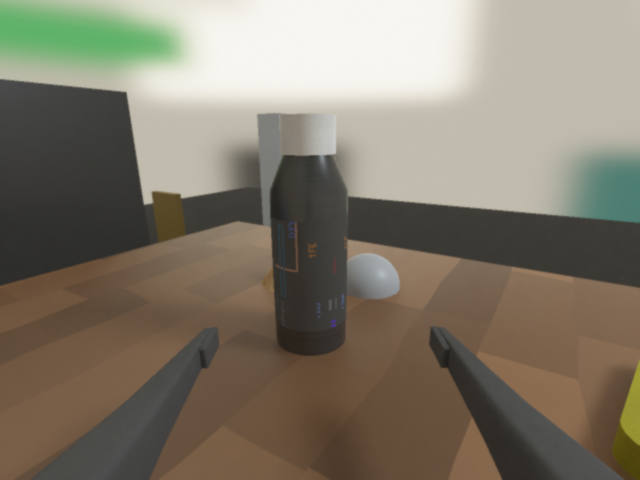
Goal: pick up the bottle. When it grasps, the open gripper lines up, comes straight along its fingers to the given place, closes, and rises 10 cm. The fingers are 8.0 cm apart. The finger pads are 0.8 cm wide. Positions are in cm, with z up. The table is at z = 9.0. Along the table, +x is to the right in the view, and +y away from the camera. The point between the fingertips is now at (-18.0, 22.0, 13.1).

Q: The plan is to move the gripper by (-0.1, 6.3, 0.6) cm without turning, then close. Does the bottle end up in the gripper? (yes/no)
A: yes
